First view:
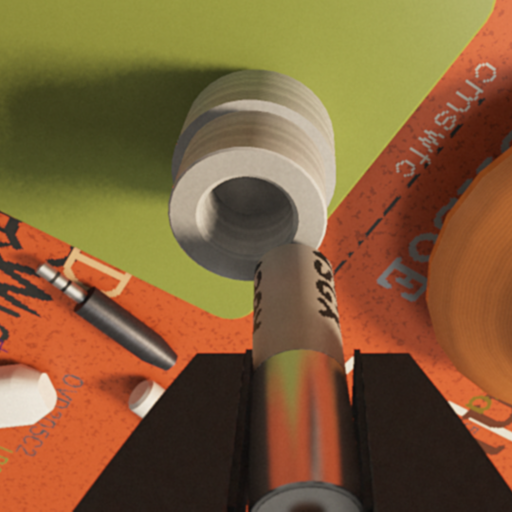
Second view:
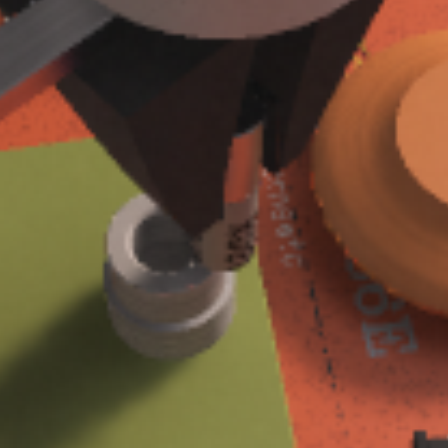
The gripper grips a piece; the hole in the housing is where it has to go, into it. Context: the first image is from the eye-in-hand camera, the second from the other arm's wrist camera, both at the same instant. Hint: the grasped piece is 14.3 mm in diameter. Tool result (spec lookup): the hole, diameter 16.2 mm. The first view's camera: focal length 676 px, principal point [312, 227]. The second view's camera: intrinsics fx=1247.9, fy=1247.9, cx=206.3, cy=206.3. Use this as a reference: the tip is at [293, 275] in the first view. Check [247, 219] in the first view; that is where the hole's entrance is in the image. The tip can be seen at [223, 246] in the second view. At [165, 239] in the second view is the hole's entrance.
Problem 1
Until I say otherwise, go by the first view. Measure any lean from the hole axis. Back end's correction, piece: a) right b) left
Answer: b
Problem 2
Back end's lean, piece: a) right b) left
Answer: a
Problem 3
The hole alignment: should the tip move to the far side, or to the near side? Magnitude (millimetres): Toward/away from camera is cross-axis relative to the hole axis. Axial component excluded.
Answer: near side, 10 mm
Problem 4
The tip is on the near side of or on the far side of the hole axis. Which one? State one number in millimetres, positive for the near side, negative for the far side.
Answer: -10
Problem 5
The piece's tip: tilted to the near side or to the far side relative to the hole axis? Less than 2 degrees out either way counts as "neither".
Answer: neither
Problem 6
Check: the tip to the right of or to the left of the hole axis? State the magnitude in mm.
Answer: right, 9 mm
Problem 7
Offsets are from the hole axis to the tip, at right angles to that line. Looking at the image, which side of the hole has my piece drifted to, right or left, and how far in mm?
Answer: Right, 9 mm
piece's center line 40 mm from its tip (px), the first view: [303, 454]
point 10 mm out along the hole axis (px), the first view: [242, 252]
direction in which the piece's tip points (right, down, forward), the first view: [-0.06, -0.53, 0.84]
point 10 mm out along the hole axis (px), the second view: [163, 217]
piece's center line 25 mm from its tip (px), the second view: [225, 182]
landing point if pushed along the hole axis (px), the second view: [223, 249]
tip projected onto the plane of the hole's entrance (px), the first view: [293, 270]
